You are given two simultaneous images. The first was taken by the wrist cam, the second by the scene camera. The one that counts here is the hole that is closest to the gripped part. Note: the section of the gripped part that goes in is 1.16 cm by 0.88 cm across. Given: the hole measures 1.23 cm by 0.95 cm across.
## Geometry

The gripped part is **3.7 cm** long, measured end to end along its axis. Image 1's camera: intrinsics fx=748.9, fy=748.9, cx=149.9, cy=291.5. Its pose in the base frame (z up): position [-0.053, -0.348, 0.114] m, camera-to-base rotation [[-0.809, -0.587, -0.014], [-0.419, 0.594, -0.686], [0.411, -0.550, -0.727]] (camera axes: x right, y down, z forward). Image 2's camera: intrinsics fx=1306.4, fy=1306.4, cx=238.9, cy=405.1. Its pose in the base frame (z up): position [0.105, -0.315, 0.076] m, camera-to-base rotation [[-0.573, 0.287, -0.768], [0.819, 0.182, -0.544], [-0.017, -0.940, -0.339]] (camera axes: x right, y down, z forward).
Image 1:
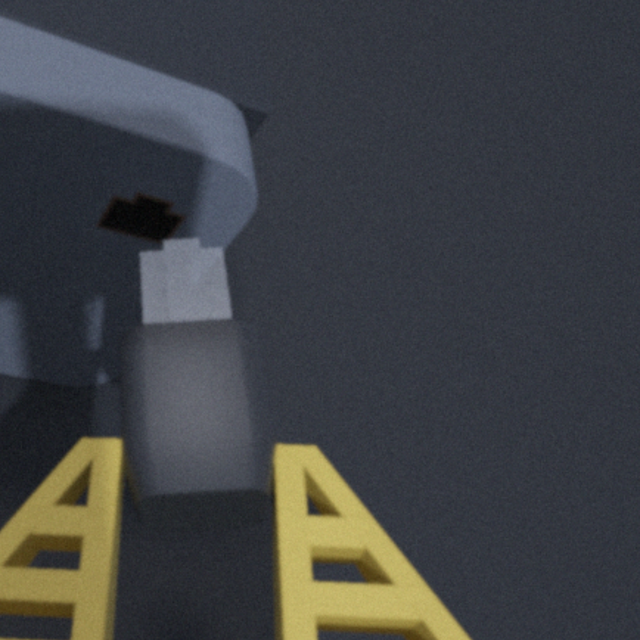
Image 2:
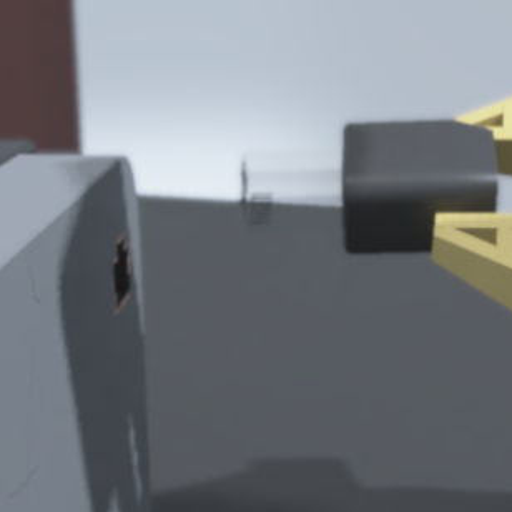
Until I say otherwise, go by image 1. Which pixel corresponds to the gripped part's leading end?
(181, 263)
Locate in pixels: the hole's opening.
(140, 221)
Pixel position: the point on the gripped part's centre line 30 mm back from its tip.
(198, 454)
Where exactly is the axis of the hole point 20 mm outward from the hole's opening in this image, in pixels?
(144, 316)
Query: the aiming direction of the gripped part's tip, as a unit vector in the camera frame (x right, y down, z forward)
[-0.04, -0.79, 0.61]
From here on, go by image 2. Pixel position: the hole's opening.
(121, 278)
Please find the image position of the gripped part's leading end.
(244, 191)
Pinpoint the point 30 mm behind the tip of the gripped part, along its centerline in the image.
(444, 185)
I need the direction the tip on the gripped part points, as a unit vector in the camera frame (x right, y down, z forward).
[-0.99, 0.01, 0.11]
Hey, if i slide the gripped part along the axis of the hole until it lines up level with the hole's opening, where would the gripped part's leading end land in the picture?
(117, 191)
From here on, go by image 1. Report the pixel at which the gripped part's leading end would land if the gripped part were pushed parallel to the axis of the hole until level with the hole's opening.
(174, 168)
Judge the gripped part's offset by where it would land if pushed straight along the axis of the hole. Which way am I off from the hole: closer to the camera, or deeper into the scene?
Closer to the camera.
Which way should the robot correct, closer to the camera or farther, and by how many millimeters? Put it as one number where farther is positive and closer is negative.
+12.2 mm
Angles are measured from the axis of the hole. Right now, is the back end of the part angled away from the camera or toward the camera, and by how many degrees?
Toward the camera, 2 degrees
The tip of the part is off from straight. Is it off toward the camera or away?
away
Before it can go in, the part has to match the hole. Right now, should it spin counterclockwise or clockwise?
clockwise
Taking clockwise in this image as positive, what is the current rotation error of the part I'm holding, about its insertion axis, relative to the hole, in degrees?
-27°
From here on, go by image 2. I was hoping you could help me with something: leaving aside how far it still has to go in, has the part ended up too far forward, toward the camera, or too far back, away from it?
forward
